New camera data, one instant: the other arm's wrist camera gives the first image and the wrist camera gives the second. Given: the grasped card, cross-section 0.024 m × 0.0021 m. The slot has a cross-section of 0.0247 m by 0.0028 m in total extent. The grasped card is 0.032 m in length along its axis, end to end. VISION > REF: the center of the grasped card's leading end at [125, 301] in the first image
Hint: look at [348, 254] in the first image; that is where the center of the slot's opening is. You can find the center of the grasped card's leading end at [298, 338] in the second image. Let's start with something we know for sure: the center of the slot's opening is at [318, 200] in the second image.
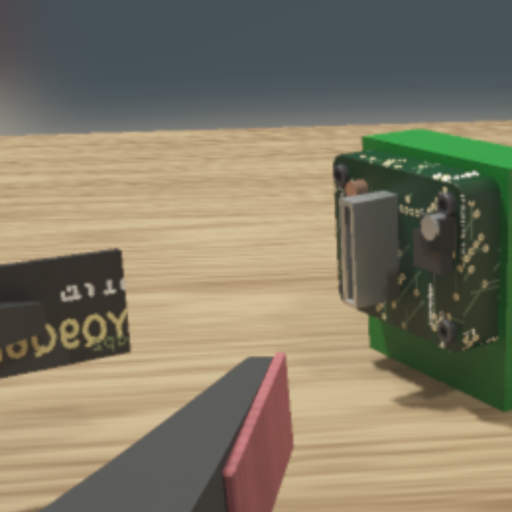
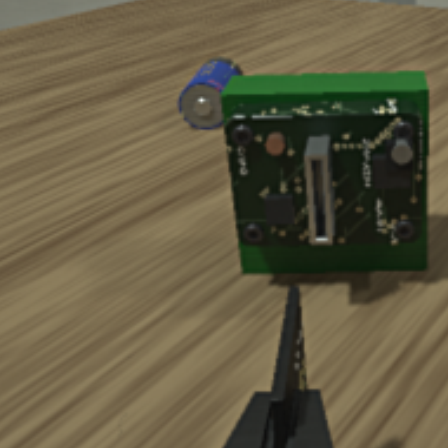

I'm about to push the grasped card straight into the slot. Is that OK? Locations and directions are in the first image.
Yes. It's lined up and straight, so guide it straight in.
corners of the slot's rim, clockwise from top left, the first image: [342, 206], [349, 208], [352, 301], [347, 299]
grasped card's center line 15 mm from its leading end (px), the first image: [59, 312]
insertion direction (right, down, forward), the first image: [0.80, -0.26, 0.55]
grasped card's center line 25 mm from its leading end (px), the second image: [286, 428]
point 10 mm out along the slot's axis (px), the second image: [316, 217]
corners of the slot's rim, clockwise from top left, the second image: [311, 160], [321, 160], [326, 239], [316, 239]
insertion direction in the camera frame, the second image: [-0.01, -0.41, 0.91]
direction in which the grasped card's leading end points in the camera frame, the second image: [-0.03, -0.37, 0.93]
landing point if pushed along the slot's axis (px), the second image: [319, 200]
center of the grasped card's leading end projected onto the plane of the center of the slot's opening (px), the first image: [348, 254]
